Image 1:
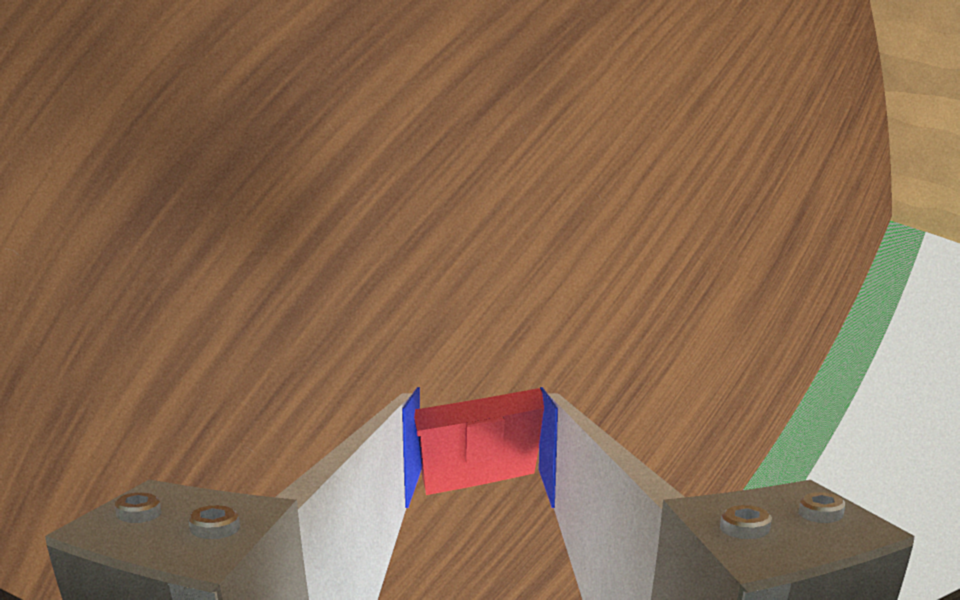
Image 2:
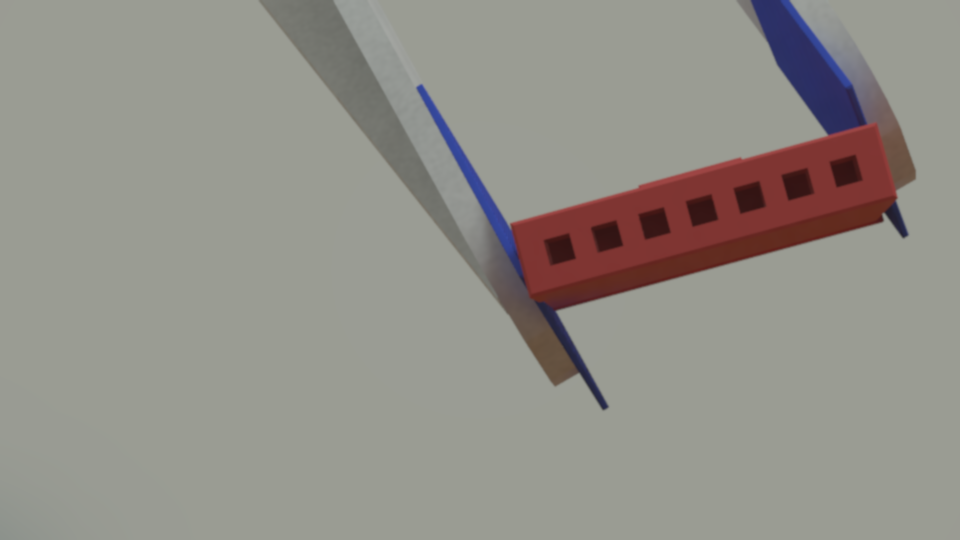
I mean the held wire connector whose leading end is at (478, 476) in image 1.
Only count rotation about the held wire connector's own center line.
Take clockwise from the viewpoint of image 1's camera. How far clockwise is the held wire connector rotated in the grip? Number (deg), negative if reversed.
-15
